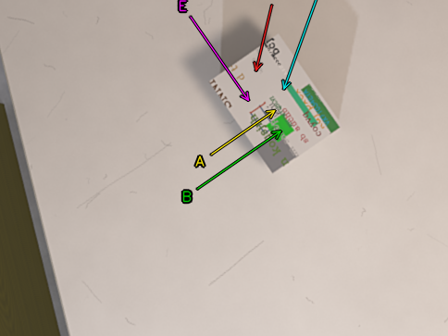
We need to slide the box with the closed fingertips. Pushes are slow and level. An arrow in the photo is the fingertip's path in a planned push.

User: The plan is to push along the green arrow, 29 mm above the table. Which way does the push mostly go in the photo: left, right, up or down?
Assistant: right

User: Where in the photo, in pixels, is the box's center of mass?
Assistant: (276, 107)

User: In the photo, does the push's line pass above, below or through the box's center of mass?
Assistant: Below it

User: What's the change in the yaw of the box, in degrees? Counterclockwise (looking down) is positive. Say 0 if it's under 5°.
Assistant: 15
